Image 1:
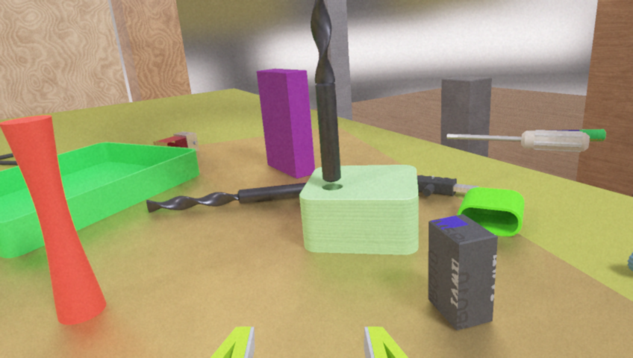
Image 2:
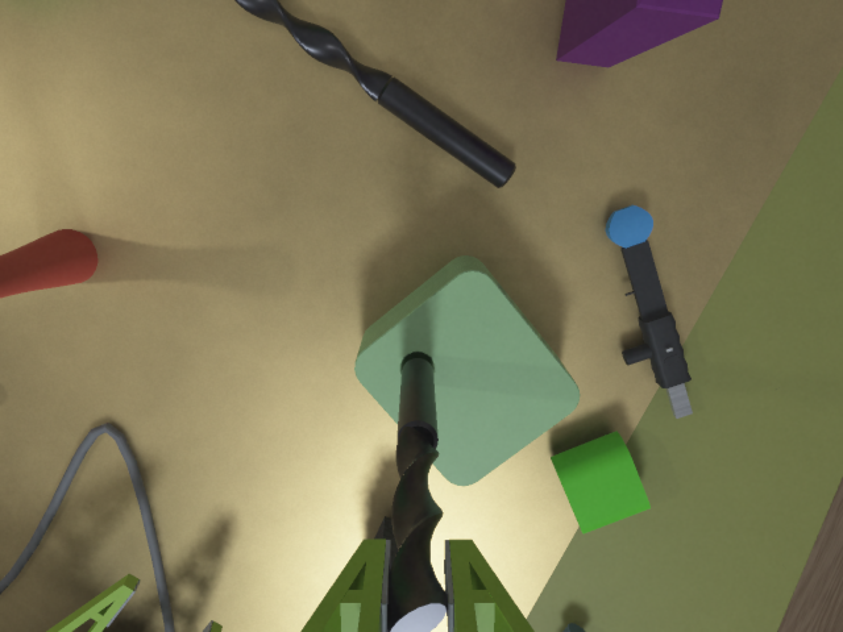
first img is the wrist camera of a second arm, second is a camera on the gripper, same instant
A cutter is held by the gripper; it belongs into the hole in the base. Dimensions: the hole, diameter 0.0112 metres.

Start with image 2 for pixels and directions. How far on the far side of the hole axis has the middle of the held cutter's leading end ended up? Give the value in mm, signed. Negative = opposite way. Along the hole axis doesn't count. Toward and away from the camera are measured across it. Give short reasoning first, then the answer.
Image 2: leading end at [417, 372], hole at [417, 368]
Image 1: leading end at [331, 179], hole at [332, 186]
Let g be the gap along the axis, d the offset away from image 2's camera, and s the offset to the right in image 2
s ≈ 0.0 mm
In image 2 it looks 1.3 mm out along the axis: 0.32 g + 0.95 d = 1.3
In image 1 it looks 3.8 mm out along the axis: 0.94 g - 0.26 d + 0.22 s = 3.8
Solving: g = 4.0 mm, d = 0.0 mm
=> 0.0
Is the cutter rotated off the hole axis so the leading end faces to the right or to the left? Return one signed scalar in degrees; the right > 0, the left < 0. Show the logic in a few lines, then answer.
Leading end at [417, 372]
50 mm back along its center line: [417, 438]
If it were straight, that would be at [417, 438]
The difference has a component of 0.0 px to the left
At about 4.0 px/mm, that's 0.0 / 4.0 = 0.0 mm
Its tail end leans asin(0.0 / 50) = 0° that way
=> 0
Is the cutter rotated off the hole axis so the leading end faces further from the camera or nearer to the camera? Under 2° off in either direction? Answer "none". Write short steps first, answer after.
Leading end at [417, 372]
50 mm back along its center line: [417, 438]
If it were straight, that would be at [417, 438]
The difference has a component of 0.0 px further from the camera
At about 3.7 px/mm, that's 0.0 / 3.7 = 0.0 mm
Its tail end leans asin(0.0 / 50) = 0° that way
=> none
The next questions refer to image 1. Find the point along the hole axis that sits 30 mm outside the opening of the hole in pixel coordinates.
[328, 133]
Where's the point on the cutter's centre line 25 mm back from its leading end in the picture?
[328, 134]
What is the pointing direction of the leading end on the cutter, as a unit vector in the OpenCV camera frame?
[0.08, 0.95, 0.31]
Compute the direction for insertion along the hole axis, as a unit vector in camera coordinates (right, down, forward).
[0.08, 0.95, 0.31]
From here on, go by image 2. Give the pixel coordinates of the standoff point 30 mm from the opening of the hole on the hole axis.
[417, 402]
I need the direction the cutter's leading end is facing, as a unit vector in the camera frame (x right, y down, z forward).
[0.00, -0.23, 0.97]
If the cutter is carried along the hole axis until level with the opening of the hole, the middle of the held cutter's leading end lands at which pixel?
[417, 368]
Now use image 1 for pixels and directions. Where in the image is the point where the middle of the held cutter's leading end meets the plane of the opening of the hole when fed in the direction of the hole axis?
[332, 186]
